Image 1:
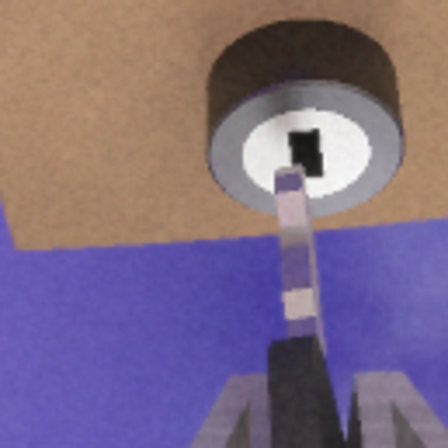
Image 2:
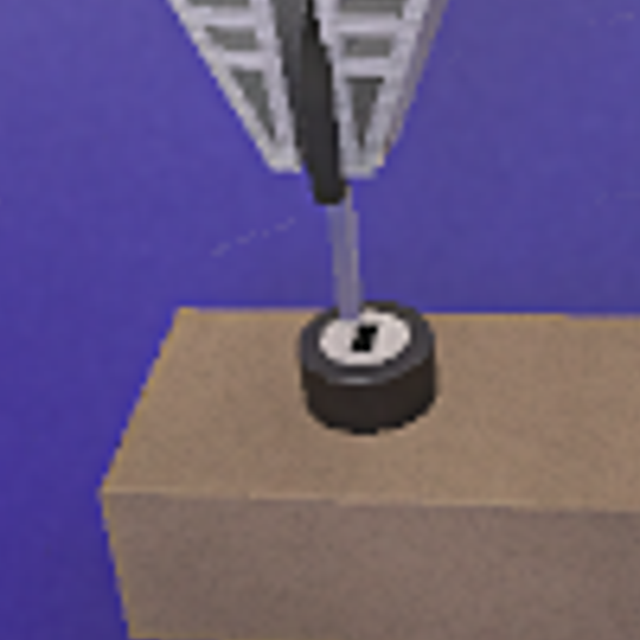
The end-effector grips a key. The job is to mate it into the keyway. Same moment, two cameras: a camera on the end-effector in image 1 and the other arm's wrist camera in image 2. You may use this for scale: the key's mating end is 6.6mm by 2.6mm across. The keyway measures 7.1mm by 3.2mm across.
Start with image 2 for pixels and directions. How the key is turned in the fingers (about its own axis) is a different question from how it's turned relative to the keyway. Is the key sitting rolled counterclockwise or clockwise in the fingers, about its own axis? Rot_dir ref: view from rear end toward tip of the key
counterclockwise
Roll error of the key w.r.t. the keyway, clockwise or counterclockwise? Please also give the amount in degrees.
5° counterclockwise
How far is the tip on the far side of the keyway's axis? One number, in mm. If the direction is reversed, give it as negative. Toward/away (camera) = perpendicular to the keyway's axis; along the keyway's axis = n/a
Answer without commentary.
+1
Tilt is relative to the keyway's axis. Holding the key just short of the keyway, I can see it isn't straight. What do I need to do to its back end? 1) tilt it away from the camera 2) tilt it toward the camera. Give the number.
1
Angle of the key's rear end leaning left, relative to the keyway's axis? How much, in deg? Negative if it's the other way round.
-1
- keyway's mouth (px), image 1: [306, 154]
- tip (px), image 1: [290, 172]
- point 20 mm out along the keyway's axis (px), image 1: [315, 311]
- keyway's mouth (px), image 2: [364, 337]
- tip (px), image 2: [352, 323]
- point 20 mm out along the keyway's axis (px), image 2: [350, 219]
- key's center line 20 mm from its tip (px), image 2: [340, 206]
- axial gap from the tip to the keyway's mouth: 2 mm
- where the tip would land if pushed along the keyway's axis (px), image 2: [353, 337]
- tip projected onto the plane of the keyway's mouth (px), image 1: [289, 155]
